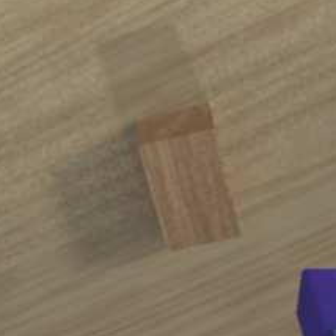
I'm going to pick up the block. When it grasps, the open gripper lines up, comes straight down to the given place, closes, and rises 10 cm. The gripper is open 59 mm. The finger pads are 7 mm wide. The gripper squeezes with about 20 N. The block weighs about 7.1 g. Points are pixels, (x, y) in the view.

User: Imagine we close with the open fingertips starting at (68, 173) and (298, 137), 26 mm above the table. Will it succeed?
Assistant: No
